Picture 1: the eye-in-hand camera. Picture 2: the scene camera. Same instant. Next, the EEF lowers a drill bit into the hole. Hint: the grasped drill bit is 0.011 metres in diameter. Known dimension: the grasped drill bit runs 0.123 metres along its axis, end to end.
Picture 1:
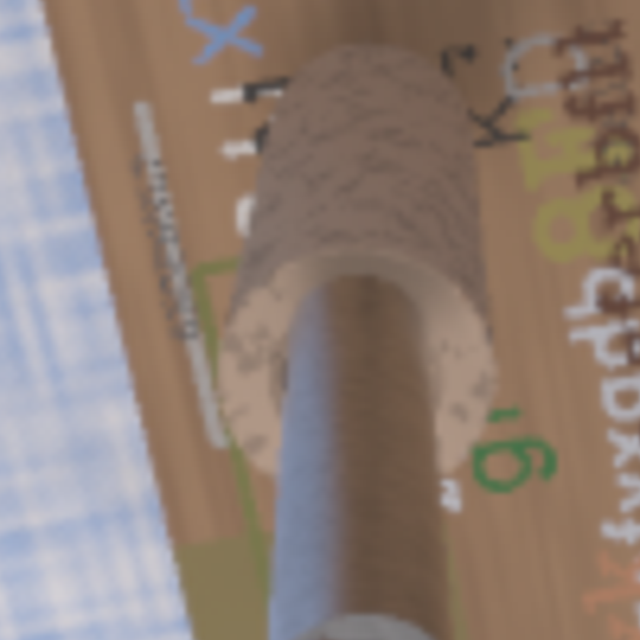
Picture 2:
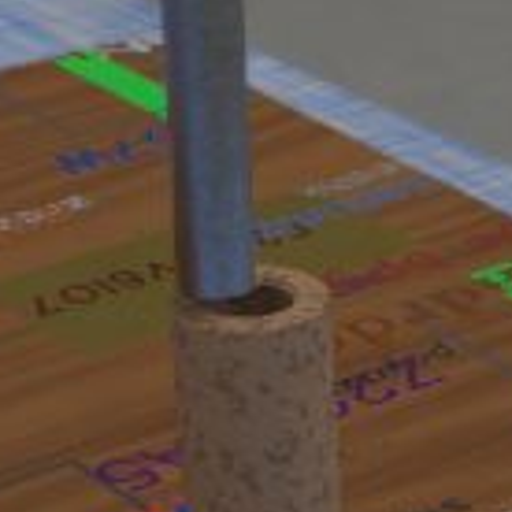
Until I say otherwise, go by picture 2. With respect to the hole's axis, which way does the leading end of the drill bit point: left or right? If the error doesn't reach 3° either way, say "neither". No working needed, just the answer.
neither

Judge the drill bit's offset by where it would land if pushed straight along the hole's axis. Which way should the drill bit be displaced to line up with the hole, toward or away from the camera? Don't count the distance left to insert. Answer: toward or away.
away

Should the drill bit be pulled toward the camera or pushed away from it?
pushed

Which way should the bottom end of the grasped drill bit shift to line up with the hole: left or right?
Right

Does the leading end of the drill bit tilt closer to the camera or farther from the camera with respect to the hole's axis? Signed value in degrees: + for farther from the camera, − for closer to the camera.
-2
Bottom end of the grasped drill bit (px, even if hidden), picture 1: x=357, y=334
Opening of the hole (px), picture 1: x=356, y=380
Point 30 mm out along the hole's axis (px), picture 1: x=346, y=545
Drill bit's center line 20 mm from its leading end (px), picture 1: x=358, y=442
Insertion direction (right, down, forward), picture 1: [-0.05, -0.31, 0.95]
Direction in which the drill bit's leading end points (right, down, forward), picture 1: [-0.08, -0.34, 0.94]
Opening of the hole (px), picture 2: x=249, y=296
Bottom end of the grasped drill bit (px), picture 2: x=217, y=291
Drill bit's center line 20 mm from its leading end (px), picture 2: x=210, y=158
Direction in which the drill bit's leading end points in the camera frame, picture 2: [-0.06, 0.91, 0.41]
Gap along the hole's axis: 1.9 mm
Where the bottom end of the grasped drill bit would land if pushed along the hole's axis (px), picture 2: x=218, y=303
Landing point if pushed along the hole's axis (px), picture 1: x=358, y=326
